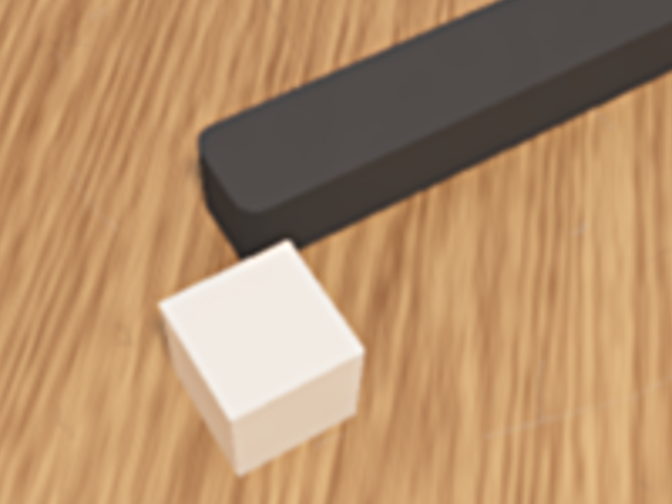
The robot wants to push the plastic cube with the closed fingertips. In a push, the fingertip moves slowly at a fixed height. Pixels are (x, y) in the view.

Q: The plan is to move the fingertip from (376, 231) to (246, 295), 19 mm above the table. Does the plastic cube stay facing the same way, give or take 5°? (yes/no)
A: no
